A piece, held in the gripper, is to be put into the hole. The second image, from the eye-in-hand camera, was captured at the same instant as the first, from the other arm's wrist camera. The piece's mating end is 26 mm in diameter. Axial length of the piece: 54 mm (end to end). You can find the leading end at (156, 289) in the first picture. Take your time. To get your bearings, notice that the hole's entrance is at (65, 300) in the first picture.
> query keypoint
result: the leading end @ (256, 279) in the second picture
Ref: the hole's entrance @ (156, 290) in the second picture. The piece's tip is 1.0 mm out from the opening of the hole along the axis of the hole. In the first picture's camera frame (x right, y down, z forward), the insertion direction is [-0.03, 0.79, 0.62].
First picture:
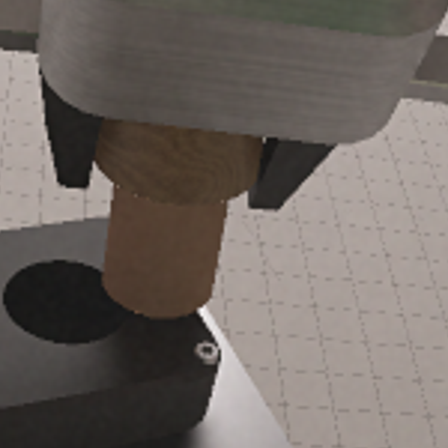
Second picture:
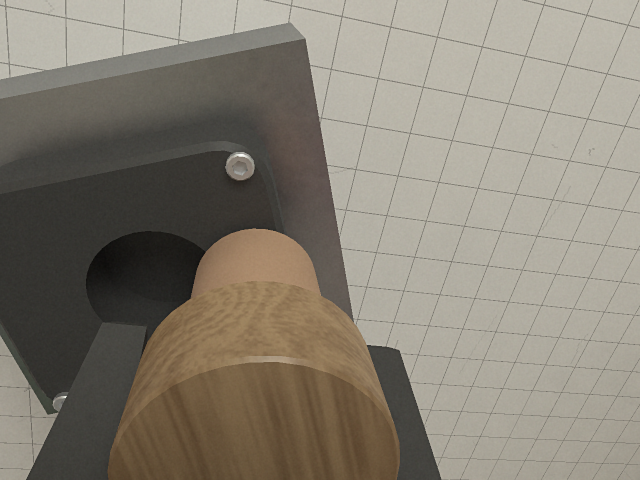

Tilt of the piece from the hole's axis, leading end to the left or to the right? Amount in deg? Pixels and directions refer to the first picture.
Right, 2 degrees
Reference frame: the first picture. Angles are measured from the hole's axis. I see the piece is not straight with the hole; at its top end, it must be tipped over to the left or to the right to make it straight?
It must be tipped to the right.
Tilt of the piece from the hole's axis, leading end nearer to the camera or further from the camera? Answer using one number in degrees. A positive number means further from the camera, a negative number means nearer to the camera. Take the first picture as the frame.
-4
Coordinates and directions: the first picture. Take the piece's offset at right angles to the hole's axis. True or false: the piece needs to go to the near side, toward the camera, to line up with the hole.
True
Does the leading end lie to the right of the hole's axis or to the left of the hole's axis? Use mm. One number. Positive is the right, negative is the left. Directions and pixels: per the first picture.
20.3
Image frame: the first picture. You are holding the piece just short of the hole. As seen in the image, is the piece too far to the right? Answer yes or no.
Yes
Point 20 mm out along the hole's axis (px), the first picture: (75, 232)
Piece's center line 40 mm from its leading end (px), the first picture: (178, 140)
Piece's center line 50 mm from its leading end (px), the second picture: (259, 456)
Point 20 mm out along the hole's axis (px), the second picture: (139, 349)
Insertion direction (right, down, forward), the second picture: [-0.13, -0.46, 0.88]
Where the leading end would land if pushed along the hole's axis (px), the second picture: (256, 277)
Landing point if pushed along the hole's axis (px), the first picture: (155, 292)
